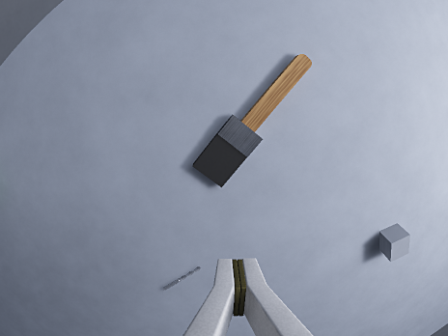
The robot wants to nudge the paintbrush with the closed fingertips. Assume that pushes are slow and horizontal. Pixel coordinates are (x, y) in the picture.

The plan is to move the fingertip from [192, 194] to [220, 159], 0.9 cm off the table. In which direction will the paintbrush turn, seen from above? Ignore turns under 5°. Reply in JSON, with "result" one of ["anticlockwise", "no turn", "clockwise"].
{"result": "no turn"}
